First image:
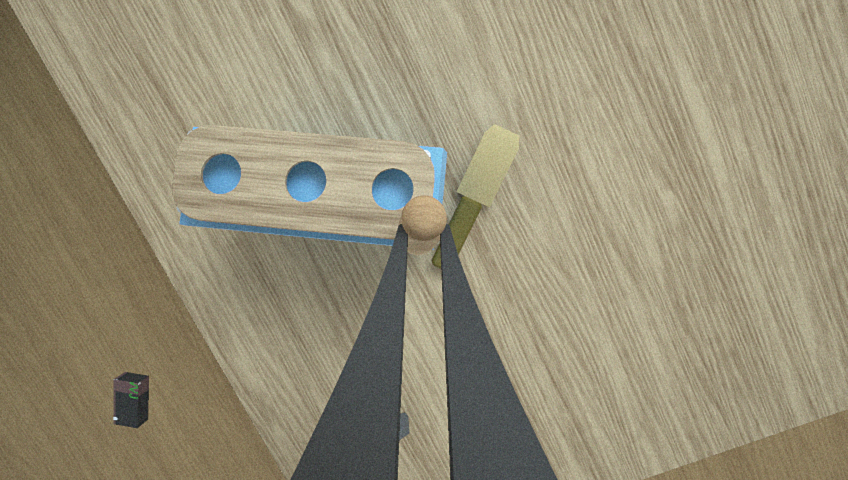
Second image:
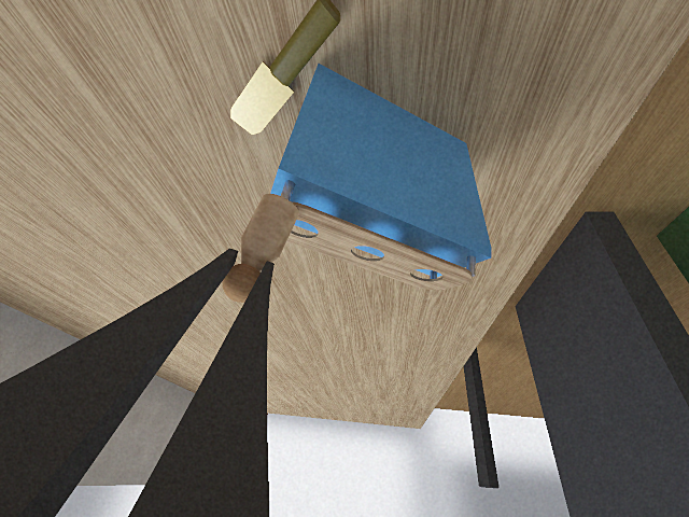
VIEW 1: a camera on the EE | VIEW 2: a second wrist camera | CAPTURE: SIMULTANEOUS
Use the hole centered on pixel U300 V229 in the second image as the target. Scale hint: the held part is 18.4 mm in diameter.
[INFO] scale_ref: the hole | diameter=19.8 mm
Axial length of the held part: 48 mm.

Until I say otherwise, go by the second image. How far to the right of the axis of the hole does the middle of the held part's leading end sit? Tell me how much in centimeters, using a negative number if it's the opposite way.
-1.3

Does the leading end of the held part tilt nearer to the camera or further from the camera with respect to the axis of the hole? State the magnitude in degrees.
4 degrees nearer

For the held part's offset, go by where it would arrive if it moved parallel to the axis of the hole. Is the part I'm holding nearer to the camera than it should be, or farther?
It's nearer than it should be.

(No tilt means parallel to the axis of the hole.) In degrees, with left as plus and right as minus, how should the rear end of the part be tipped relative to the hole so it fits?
-7°

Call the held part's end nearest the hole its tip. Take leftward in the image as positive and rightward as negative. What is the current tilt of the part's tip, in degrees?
-7°
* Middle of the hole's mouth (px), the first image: (392, 189)
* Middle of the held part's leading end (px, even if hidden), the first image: (418, 235)
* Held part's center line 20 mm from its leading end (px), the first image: (420, 227)
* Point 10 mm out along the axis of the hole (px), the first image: (389, 184)
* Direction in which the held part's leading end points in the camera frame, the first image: [-0.07, 0.14, 0.99]
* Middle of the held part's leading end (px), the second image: (281, 205)
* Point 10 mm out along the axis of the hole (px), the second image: (295, 245)
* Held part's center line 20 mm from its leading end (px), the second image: (263, 242)
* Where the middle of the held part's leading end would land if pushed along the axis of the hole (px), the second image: (282, 202)
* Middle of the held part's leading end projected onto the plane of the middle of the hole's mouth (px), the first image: (418, 235)

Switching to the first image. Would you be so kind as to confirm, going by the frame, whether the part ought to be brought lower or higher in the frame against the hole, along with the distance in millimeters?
Higher, 22 mm

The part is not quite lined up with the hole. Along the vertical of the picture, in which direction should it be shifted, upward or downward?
Upward
